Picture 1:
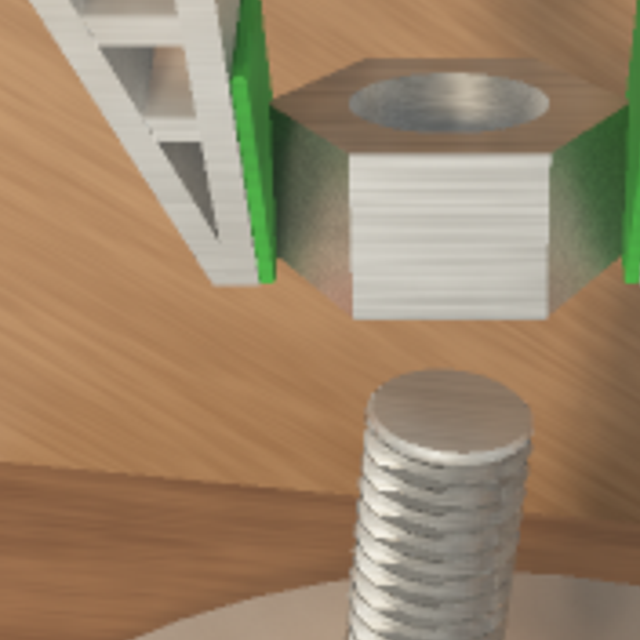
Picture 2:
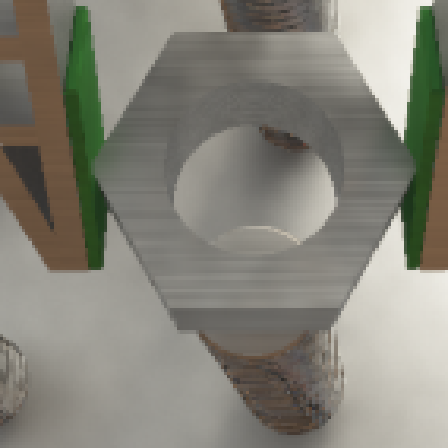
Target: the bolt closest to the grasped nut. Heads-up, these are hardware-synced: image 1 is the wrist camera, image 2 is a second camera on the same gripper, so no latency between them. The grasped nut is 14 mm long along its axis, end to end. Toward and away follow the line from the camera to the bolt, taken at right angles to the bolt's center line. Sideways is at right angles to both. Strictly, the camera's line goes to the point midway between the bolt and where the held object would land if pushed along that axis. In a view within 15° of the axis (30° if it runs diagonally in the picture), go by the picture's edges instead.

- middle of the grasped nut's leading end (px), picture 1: (449, 256)
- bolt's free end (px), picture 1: (451, 409)
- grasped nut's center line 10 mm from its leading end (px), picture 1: (449, 143)
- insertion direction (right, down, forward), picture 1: [-0.10, 0.90, 0.43]
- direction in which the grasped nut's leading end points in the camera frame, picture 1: [0.00, 0.93, 0.38]
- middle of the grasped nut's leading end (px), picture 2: (254, 203)
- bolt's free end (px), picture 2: (253, 291)
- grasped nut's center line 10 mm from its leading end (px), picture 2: (254, 177)
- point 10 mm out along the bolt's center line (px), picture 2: (243, 268)
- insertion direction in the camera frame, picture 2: [0.10, 0.28, 0.96]
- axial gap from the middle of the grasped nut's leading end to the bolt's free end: 17.8 mm
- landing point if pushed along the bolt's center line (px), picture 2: (270, 250)
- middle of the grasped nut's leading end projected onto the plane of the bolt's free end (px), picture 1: (429, 435)
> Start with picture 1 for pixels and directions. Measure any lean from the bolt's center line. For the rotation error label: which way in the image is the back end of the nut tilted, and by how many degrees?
Left, 6°
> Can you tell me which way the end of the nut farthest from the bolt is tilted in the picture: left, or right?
Left
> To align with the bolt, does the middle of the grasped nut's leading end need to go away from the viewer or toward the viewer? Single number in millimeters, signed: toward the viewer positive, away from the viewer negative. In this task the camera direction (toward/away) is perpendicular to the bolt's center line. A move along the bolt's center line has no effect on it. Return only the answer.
-4.7
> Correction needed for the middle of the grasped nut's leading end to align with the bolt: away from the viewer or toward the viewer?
away
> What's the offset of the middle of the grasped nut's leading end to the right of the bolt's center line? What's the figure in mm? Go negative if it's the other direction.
-1.6
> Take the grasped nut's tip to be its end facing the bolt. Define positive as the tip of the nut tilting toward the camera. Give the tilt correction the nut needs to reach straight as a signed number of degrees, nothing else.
-3
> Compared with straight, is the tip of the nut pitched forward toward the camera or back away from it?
The tip is pitched forward toward the camera.
